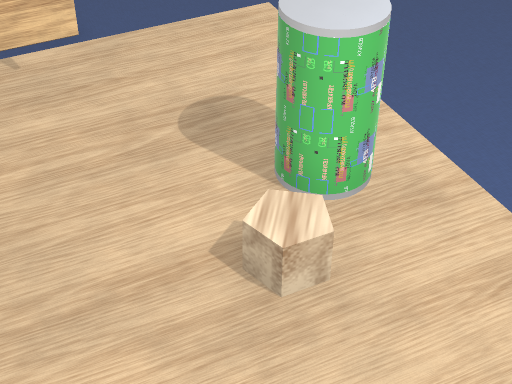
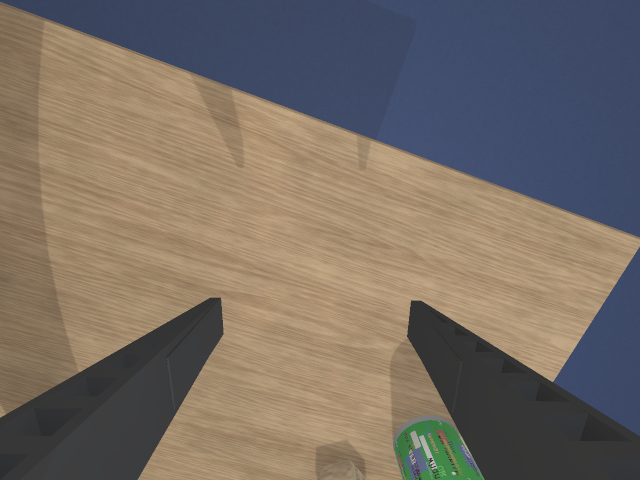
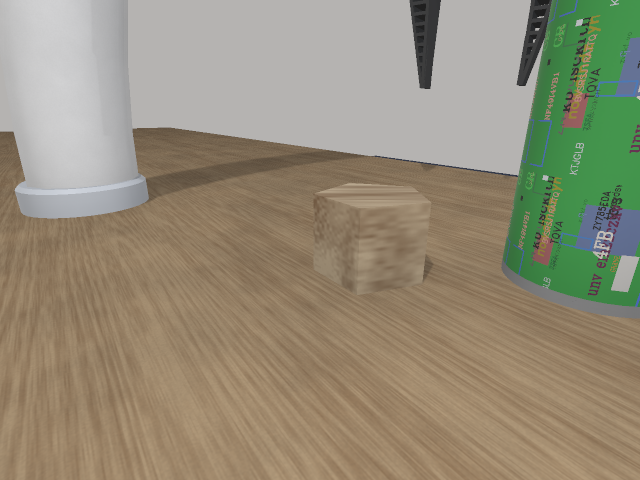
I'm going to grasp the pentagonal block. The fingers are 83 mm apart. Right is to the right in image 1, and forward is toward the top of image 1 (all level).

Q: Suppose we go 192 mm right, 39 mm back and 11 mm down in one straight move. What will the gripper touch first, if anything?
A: Nothing
